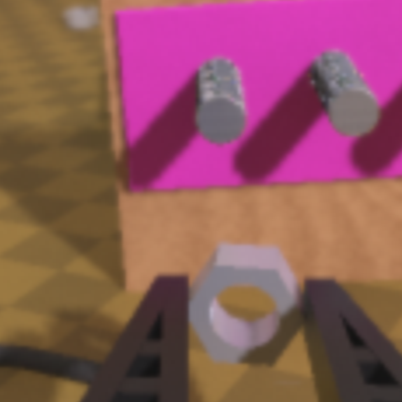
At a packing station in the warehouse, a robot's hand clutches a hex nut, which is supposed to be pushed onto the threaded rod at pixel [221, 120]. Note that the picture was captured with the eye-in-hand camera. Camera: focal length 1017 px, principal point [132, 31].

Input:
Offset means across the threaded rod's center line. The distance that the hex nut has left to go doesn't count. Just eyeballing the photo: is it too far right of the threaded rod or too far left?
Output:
It's too far right.
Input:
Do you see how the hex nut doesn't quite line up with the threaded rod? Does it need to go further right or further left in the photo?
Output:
It needs to go further left.
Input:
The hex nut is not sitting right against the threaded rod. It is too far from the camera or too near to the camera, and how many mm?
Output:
Too far from the camera, by 15 mm.
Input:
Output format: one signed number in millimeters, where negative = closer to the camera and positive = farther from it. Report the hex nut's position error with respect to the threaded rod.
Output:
15
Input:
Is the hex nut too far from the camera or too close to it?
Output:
Too far from the camera, by 15 mm.
